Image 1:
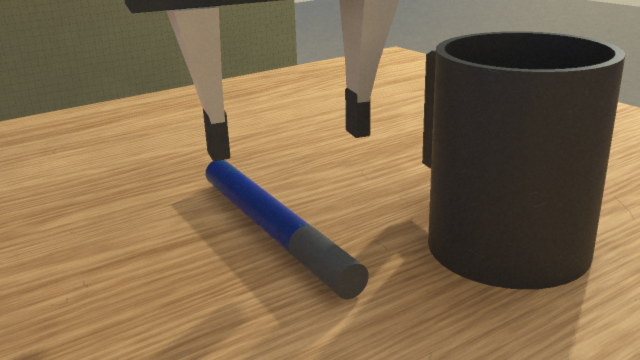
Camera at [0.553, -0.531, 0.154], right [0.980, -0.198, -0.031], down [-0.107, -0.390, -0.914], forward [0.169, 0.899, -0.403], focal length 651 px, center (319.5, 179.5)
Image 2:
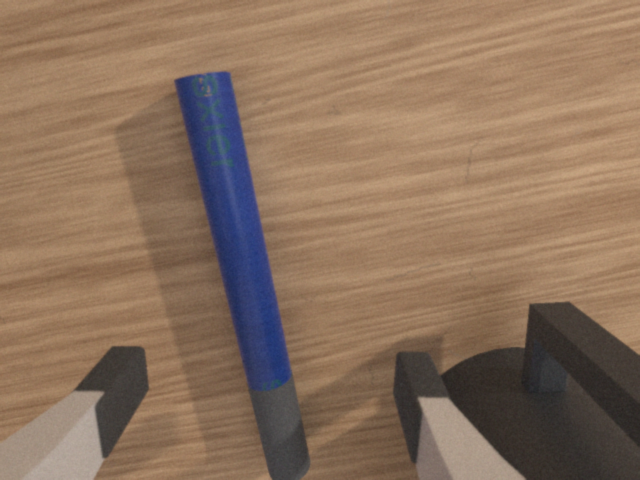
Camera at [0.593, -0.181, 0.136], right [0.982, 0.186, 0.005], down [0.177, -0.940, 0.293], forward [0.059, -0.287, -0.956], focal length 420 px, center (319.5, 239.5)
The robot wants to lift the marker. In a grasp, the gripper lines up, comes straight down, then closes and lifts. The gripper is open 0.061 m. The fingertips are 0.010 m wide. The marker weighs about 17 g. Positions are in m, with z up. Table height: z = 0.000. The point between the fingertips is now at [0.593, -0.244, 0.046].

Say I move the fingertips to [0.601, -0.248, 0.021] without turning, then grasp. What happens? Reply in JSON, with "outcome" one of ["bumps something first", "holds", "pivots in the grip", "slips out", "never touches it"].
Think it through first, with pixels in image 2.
Open fingertips: [203, 337] and [401, 341]
Their height above the table: 0.021 m
Way in: clear.
Between the pads: nothing. They close 0.005 m short of it.
Answer: {"outcome": "never touches it"}

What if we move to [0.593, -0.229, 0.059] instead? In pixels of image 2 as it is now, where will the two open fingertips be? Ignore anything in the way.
[128, 345] and [422, 350]

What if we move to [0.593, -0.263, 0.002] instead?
[190, 344] and [360, 347]
